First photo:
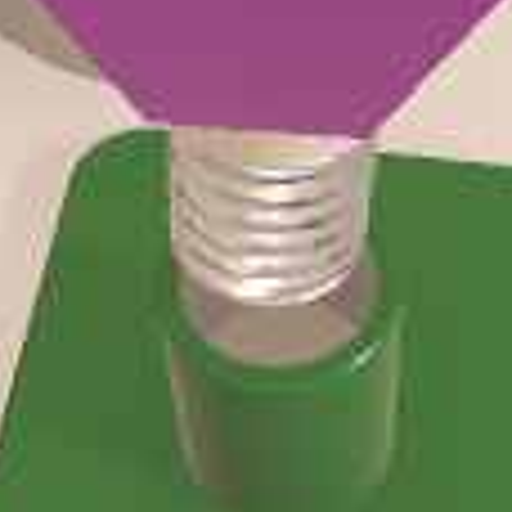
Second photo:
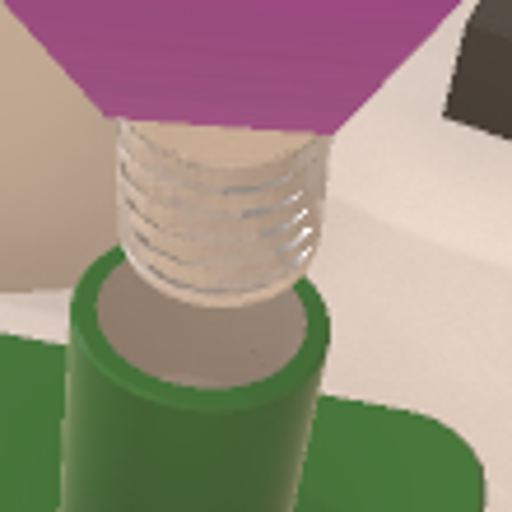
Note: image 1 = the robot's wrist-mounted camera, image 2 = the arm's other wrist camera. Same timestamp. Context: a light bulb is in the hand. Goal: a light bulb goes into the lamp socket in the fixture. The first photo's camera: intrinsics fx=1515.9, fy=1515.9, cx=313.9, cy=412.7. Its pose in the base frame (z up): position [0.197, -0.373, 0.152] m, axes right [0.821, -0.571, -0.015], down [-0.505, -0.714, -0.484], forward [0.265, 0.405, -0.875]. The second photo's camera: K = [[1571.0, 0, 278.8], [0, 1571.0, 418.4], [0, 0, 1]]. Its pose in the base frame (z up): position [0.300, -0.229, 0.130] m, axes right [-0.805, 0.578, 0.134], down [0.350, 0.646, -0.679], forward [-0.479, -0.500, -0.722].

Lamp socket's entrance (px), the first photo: (278, 280)
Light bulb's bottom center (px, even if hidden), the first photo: (267, 237)
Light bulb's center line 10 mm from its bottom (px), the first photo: (272, 153)
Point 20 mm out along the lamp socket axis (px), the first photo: (269, 139)
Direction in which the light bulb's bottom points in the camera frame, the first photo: [-0.06, 0.59, 0.81]
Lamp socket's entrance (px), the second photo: (202, 312)
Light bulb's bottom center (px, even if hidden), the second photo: (219, 236)
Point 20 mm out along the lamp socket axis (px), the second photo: (227, 124)
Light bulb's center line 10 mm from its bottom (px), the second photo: (223, 148)
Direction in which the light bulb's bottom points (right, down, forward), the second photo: [-0.06, 0.59, 0.81]
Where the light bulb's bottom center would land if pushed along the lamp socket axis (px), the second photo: (209, 306)
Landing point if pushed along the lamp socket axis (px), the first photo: (271, 288)
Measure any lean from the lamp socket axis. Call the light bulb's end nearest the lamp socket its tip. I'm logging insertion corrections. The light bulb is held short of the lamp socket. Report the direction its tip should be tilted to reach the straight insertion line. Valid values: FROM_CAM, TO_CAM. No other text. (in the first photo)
FROM_CAM
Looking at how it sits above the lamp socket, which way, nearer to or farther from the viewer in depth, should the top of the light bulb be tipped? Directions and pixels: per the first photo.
Toward the viewer
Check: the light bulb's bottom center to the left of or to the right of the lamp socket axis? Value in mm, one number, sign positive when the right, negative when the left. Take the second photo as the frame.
0.6
